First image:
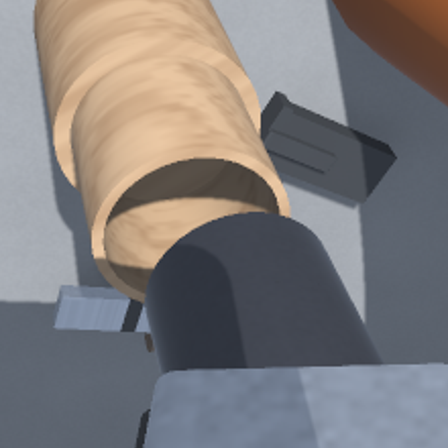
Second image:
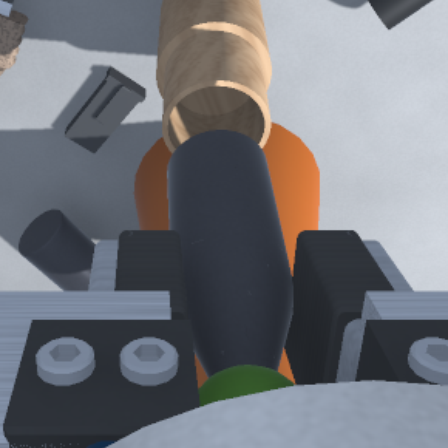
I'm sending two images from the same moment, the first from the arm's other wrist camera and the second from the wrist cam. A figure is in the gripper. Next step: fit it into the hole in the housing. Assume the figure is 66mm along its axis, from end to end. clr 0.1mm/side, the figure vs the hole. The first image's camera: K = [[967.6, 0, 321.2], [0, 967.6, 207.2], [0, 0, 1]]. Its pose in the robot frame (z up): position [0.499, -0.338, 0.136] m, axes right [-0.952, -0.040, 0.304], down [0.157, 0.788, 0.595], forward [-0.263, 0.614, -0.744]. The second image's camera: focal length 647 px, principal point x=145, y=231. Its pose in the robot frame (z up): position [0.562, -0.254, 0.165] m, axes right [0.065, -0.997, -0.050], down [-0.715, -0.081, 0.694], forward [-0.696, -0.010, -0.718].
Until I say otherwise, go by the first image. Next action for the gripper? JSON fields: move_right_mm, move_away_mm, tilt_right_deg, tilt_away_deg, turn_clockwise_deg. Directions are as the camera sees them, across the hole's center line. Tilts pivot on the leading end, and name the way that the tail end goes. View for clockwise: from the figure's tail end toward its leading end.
{"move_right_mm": -2.6, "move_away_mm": -0.4, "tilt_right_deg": 0, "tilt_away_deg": 3, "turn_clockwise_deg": 0}
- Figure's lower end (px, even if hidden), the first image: x=238, y=287
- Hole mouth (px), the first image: x=193, y=232
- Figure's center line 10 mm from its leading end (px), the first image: x=263, y=351
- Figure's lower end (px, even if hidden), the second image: x=216, y=169
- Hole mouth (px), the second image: x=215, y=128
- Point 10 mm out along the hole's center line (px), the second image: x=217, y=157
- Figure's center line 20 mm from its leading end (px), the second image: x=225, y=240
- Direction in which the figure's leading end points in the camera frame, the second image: [0.00, -0.70, 0.72]
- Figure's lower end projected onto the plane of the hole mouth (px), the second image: x=215, y=138
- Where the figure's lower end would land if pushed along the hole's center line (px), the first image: x=216, y=226
